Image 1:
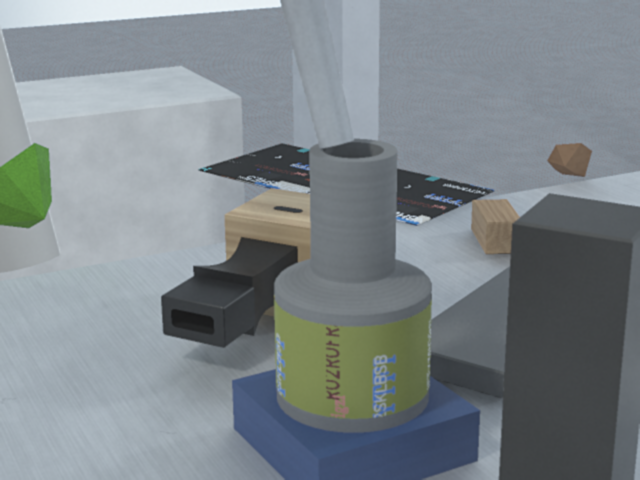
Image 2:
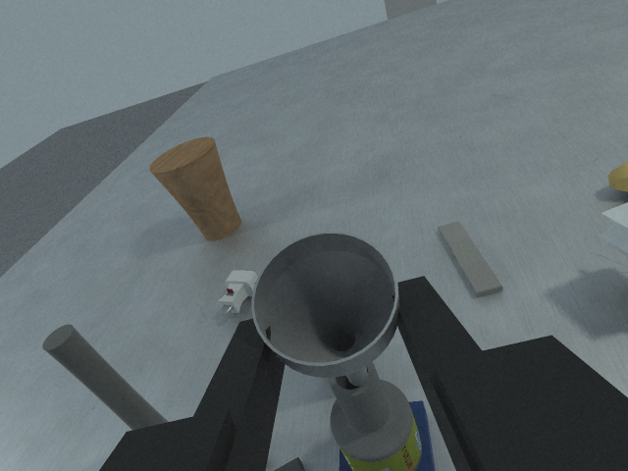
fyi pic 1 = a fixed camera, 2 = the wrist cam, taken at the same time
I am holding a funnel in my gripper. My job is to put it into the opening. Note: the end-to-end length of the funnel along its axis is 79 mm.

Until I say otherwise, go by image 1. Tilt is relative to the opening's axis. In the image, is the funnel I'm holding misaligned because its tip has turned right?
Yes
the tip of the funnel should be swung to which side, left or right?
left
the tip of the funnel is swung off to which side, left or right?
right
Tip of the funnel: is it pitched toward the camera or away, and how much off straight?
Toward, 12°
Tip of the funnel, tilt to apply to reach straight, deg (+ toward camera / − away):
-12°
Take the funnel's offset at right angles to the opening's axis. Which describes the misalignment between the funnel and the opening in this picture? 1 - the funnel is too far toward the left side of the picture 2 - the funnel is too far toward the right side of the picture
1
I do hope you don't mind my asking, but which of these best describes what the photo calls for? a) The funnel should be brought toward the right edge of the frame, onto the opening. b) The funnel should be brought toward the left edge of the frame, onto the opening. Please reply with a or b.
a
